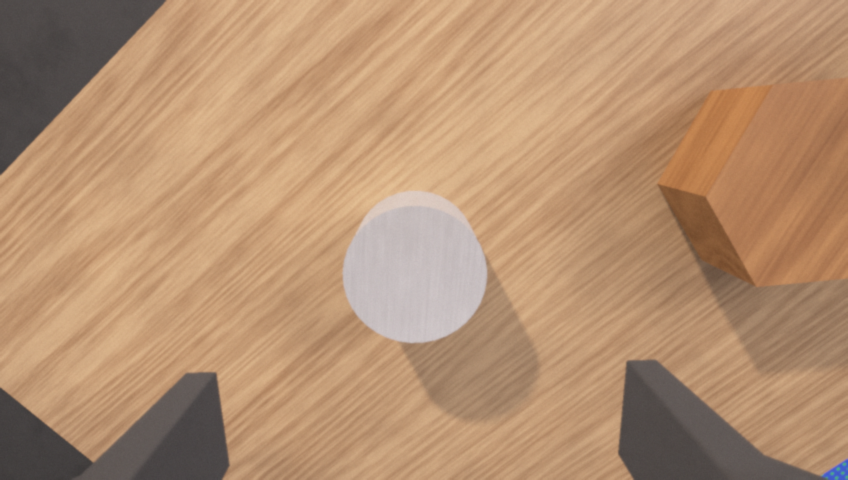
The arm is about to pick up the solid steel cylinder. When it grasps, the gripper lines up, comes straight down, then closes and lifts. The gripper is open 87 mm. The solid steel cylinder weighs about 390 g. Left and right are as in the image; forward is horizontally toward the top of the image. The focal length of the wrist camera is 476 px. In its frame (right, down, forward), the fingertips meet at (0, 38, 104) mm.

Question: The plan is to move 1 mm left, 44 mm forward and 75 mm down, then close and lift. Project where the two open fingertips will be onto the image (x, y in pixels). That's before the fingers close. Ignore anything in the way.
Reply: (291, 178) and (541, 172)

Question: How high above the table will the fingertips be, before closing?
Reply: 8 mm

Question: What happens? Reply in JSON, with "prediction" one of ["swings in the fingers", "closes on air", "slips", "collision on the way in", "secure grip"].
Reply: {"prediction": "slips"}
